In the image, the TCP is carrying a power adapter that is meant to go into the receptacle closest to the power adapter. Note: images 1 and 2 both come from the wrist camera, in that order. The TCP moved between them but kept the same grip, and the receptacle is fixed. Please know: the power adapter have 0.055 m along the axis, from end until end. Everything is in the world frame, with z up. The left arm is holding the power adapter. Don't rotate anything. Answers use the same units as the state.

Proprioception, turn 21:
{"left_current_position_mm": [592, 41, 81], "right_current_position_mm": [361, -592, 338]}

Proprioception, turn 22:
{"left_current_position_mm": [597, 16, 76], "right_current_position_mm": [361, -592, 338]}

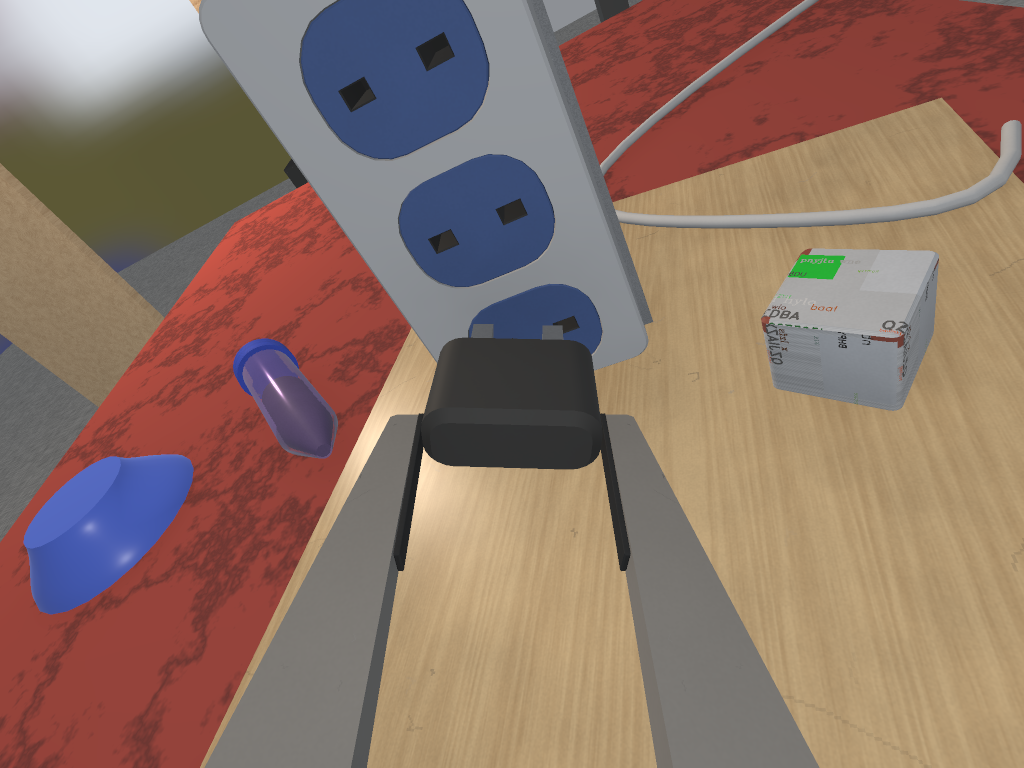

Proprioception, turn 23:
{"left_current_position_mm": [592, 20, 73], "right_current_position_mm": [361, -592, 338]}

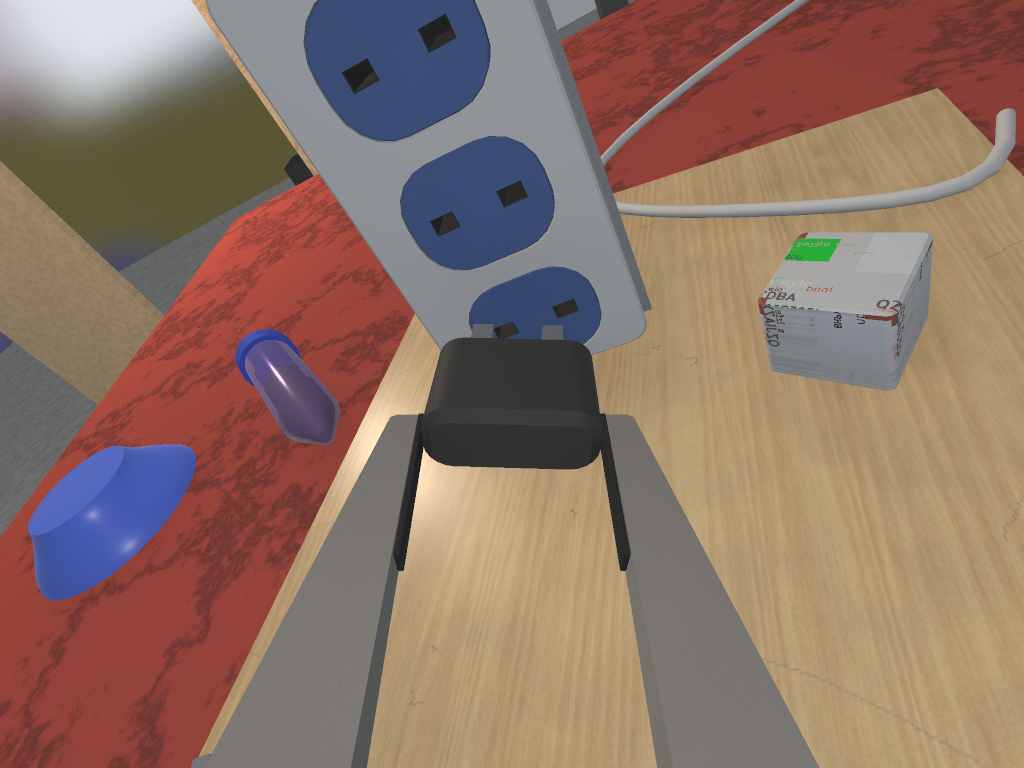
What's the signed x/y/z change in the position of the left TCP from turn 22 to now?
[-5, 4, -3]

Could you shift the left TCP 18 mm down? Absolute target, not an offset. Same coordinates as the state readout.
[592, 20, 55]
